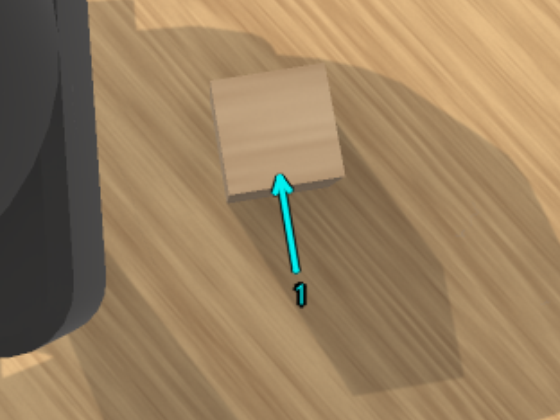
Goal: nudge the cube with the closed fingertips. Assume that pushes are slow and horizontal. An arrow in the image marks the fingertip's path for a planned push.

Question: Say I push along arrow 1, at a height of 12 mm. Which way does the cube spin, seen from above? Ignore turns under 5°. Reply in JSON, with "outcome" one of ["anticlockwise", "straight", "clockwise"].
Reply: {"outcome": "straight"}
